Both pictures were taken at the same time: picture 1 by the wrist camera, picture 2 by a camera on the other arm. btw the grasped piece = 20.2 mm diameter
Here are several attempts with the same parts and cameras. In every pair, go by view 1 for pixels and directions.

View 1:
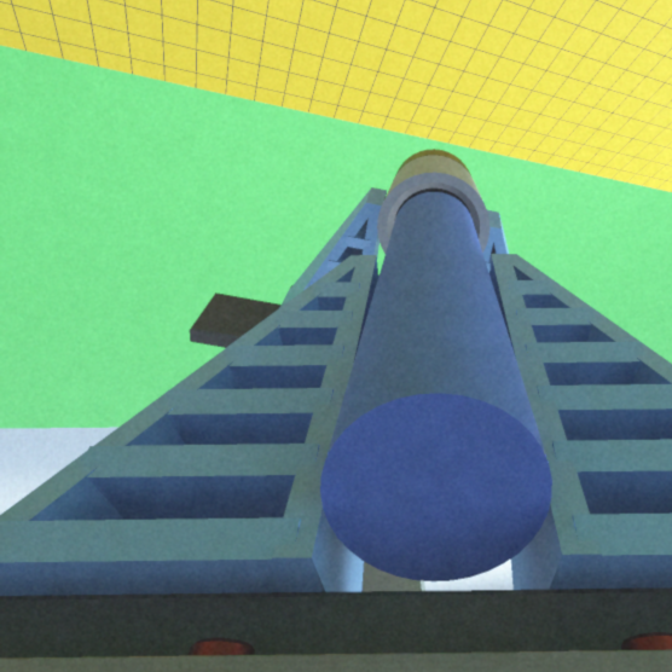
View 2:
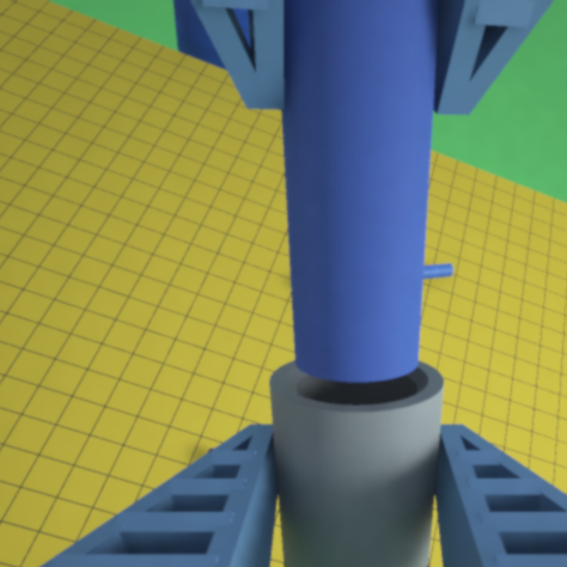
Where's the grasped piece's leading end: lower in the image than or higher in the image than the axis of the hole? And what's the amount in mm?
0 mm
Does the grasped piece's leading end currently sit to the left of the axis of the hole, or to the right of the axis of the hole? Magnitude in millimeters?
0 mm
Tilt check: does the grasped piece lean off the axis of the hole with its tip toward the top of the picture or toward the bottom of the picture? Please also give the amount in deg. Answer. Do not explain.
0.0°
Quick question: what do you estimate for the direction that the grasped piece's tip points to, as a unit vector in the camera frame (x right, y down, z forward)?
[-0.01, -0.30, 0.95]

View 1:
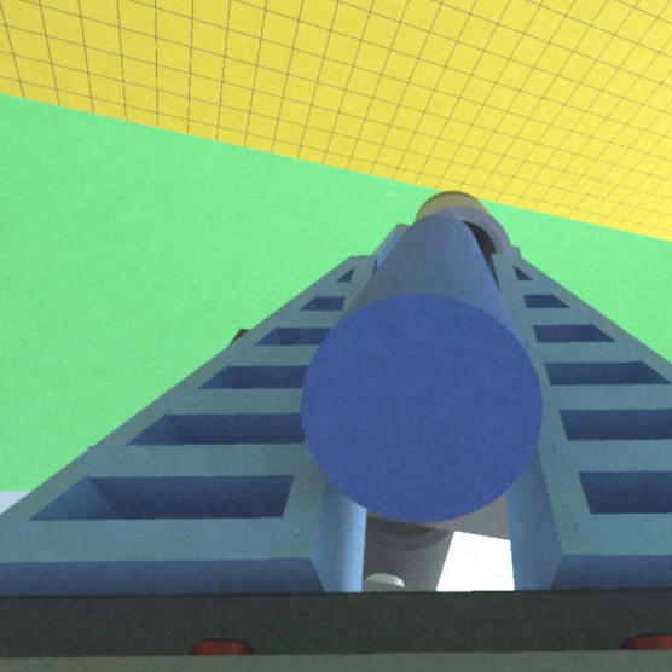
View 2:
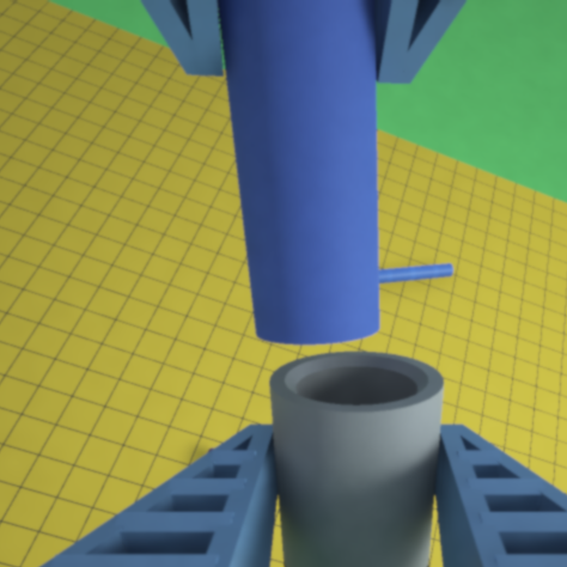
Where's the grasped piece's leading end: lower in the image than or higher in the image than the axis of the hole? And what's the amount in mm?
3 mm higher
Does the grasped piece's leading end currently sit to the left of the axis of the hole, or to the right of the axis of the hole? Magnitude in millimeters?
6 mm left
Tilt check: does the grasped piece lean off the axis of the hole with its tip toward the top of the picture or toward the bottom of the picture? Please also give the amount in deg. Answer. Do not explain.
2.8° down
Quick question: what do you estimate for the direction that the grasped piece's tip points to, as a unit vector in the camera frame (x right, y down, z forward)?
[0.02, -0.15, 0.99]
